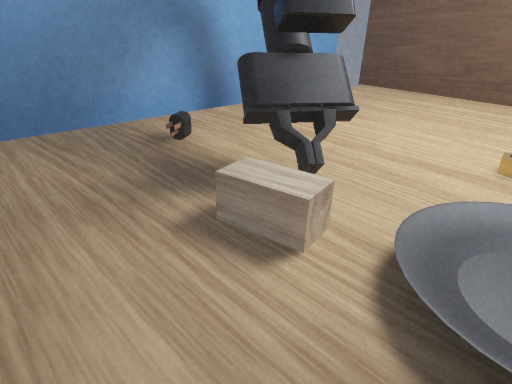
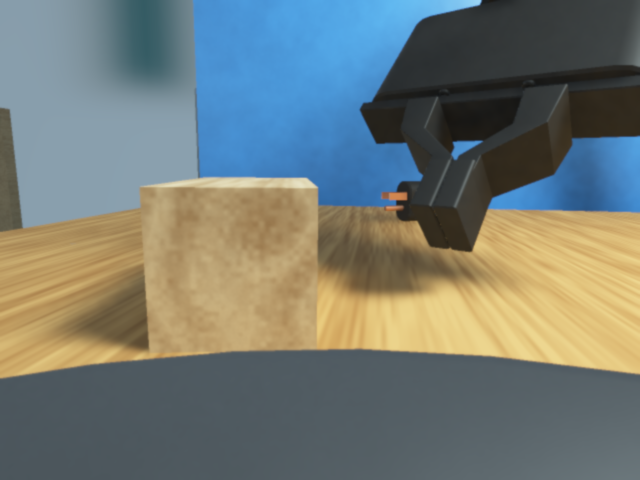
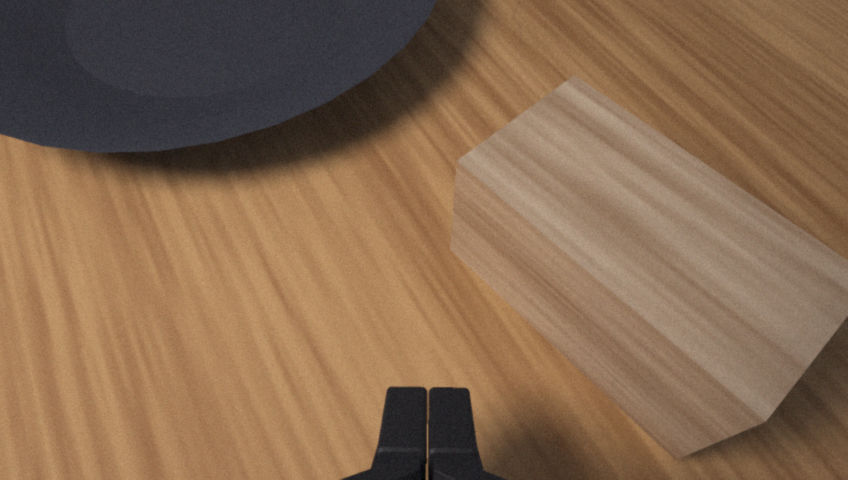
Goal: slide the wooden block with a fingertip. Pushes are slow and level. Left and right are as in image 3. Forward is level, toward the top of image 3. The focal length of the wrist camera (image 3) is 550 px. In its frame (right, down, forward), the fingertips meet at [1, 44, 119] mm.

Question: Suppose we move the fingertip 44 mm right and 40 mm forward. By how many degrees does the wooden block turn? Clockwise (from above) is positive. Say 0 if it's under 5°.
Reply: 0

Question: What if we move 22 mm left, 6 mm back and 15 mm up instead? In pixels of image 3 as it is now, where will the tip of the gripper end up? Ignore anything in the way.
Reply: [309, 459]
